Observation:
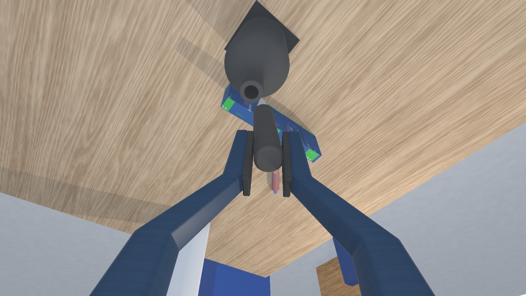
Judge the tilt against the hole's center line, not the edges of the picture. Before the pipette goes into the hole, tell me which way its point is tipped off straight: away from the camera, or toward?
Away
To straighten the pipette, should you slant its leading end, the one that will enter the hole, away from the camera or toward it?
toward
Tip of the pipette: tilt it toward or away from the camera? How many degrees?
Toward, 8°
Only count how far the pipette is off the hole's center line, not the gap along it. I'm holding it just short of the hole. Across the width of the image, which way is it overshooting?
To the right.
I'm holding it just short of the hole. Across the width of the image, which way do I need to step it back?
To the left.
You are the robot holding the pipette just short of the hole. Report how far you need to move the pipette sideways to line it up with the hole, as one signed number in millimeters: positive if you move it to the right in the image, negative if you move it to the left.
-7.2 mm
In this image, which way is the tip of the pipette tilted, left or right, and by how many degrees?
Left, 3 degrees
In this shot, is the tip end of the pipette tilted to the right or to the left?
It's tilted to the left.
